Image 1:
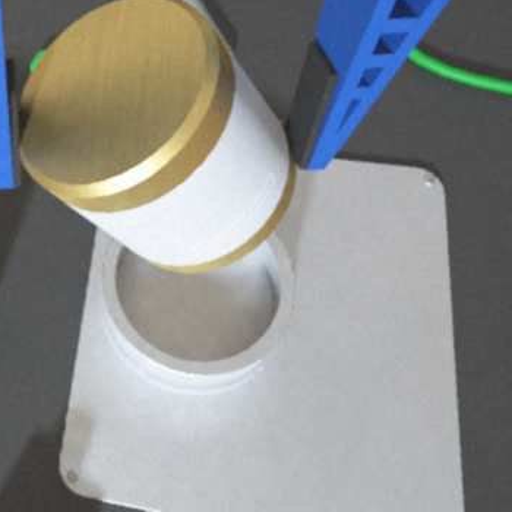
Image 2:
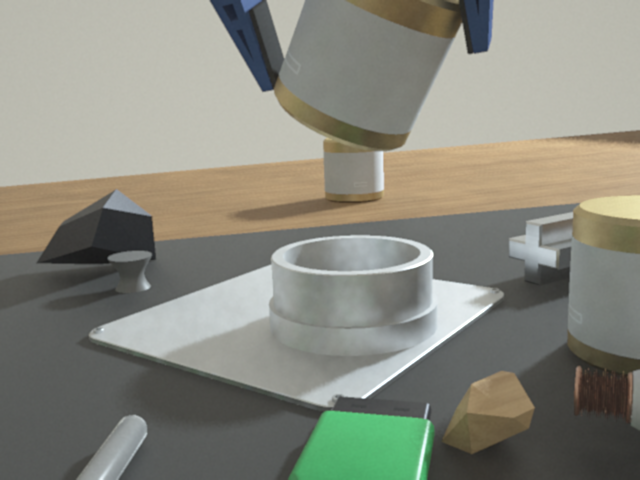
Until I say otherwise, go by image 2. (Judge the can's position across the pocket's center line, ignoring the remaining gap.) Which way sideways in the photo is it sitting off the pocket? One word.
left

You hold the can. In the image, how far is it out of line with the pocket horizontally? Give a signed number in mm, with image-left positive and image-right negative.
+3.2 mm

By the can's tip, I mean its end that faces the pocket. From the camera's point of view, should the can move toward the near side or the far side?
Toward the far side.

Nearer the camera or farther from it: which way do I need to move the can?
Farther from it.

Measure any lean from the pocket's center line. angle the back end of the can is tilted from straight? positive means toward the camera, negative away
+17°

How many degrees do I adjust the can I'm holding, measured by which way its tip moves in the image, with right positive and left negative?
23°

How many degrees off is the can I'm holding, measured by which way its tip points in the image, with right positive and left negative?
-23°

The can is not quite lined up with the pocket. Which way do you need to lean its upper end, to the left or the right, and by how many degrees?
To the left, 23°
